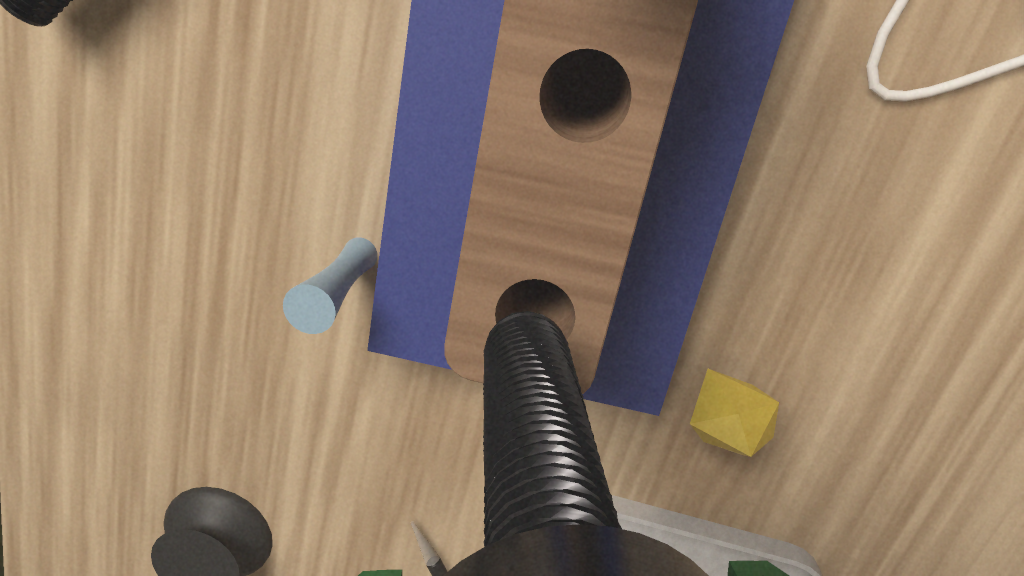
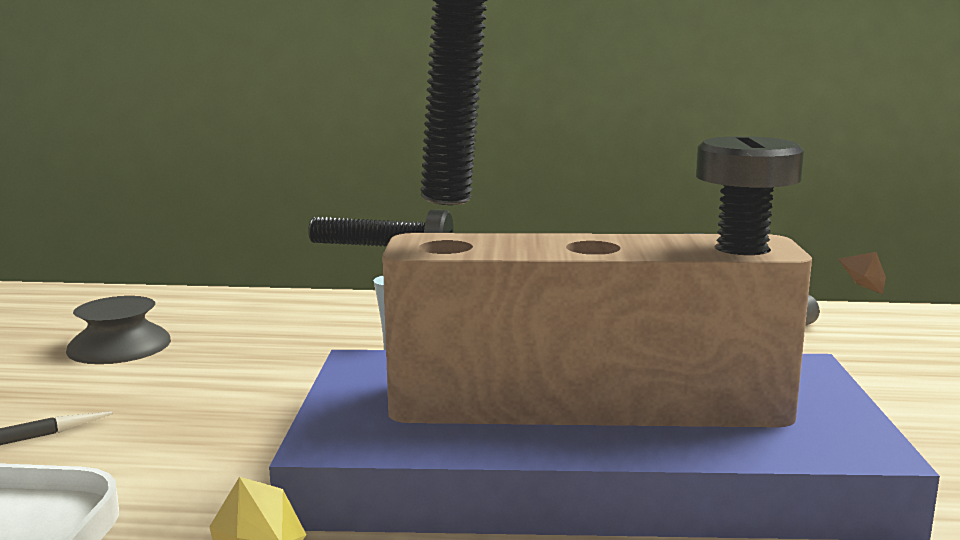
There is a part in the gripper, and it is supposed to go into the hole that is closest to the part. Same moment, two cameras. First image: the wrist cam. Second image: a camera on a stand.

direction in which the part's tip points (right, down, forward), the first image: [-0.04, -0.31, 0.95]

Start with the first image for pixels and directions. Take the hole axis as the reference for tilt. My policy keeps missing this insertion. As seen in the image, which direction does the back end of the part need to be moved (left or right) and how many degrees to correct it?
Left, 7 degrees

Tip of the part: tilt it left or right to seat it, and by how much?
Right by 7°
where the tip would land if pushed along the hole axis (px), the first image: (532, 315)
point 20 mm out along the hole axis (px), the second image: (444, 196)
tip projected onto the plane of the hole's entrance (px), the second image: (446, 246)
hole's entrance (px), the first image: (535, 316)
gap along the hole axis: 19.5 mm
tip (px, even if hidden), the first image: (525, 349)

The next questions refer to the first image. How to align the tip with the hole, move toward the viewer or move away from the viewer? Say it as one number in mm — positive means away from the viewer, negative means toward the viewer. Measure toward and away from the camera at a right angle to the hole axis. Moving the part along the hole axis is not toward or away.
0.2
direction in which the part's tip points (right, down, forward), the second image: [-0.08, 0.91, 0.40]
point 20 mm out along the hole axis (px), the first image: (528, 351)
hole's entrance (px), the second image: (445, 246)
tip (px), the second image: (445, 197)

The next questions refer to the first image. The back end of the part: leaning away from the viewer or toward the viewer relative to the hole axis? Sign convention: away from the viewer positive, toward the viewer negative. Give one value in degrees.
-5
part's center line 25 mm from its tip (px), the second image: (450, 133)
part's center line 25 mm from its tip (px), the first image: (532, 397)

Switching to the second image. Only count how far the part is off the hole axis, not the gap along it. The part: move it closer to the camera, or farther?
Closer

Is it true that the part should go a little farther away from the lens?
No
